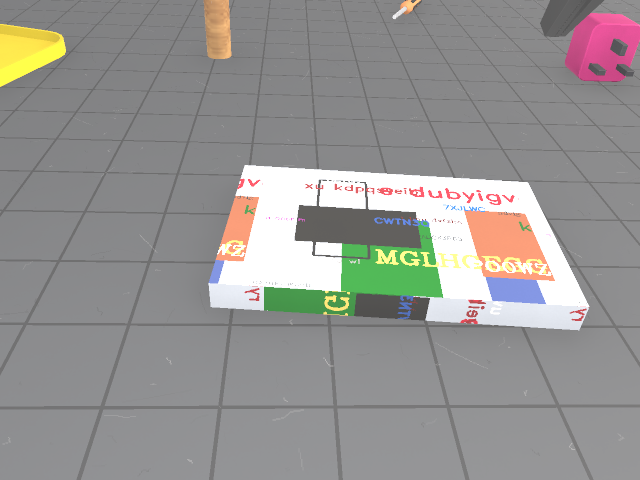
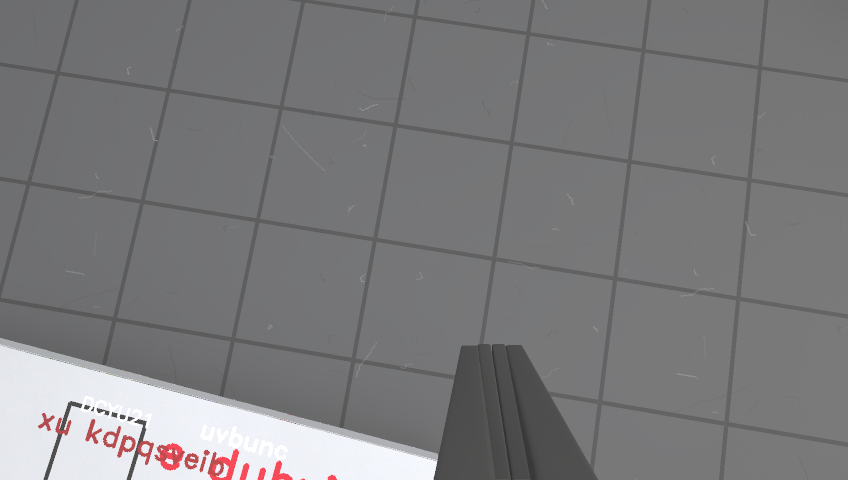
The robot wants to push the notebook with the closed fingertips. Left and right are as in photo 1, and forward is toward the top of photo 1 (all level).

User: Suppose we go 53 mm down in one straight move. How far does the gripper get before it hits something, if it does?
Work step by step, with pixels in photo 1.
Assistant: Path of the gripper's tip: [551, 31] to [523, 131]
Height above the table: 79 mm to 26 mm
Nothing is in the way.
Answer: All the way
